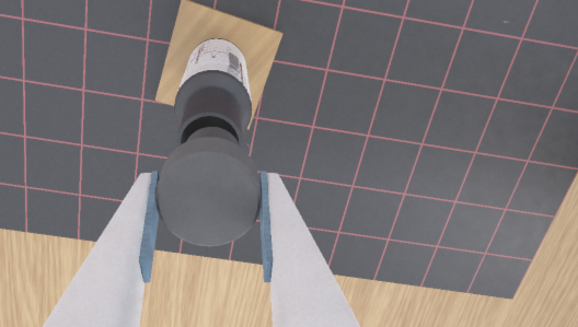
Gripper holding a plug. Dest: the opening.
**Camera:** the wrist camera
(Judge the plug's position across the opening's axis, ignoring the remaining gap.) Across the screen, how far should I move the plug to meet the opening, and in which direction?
1 mm to the left
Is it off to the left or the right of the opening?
right
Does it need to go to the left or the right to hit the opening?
left
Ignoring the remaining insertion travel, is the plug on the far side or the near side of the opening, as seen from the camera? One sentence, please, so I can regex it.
It is on the near side.
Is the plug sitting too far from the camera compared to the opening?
No
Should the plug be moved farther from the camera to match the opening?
Yes
